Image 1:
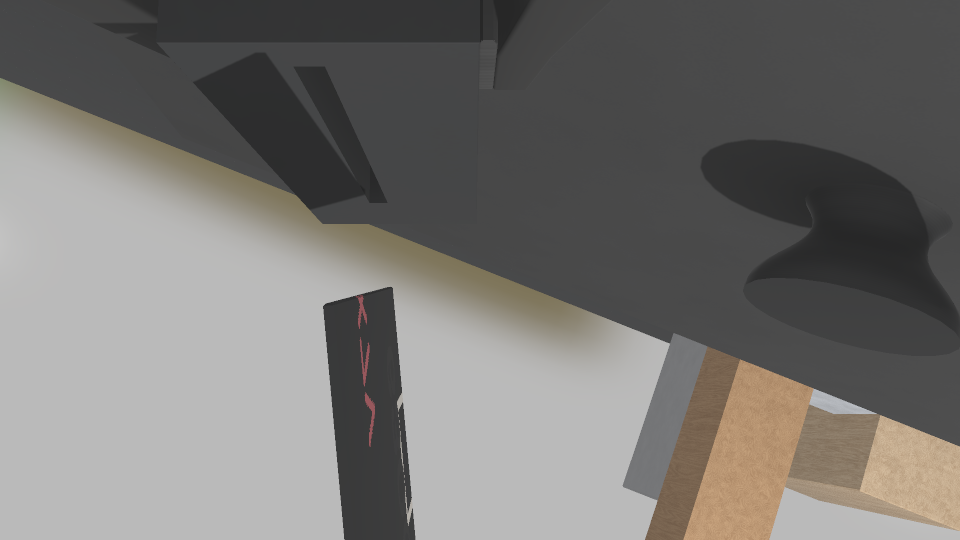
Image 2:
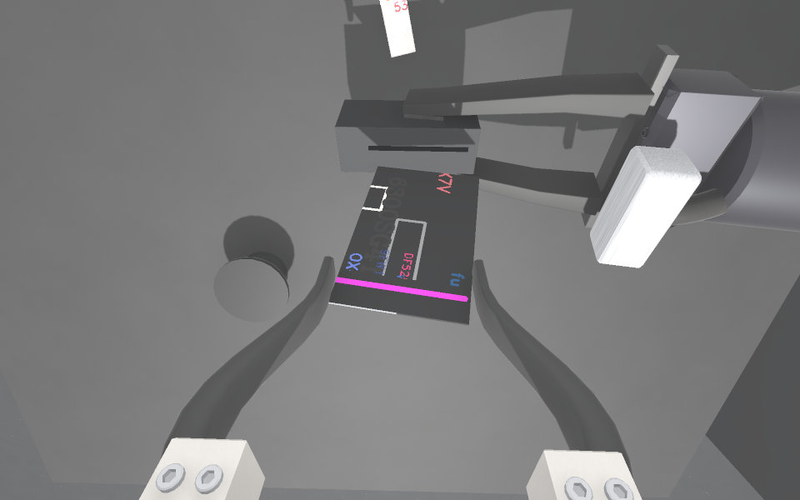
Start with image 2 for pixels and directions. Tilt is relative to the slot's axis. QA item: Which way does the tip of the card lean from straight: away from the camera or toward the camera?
The tip leans 5° toward the camera.

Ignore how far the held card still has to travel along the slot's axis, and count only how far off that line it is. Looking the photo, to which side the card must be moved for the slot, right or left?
Left

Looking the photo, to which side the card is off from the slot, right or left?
Right

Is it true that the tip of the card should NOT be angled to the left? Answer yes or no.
no

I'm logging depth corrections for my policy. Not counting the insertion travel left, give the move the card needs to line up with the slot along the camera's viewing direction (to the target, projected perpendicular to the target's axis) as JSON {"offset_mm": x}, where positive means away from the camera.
{"offset_mm": -3.2}
